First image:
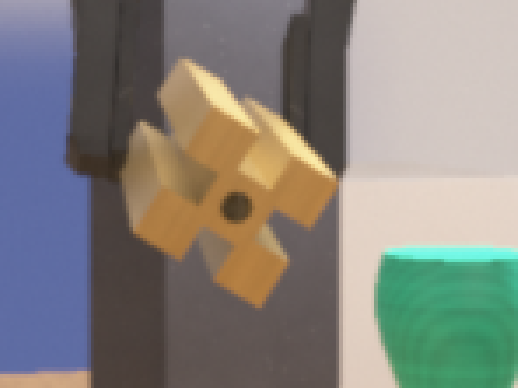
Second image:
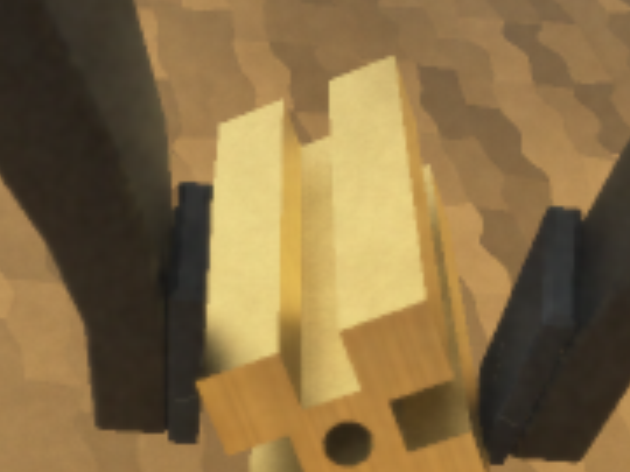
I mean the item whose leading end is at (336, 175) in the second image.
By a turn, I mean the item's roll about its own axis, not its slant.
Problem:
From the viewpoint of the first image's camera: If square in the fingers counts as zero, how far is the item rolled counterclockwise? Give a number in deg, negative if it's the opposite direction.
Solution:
-25
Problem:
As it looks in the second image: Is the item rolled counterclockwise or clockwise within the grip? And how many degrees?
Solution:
25° counterclockwise
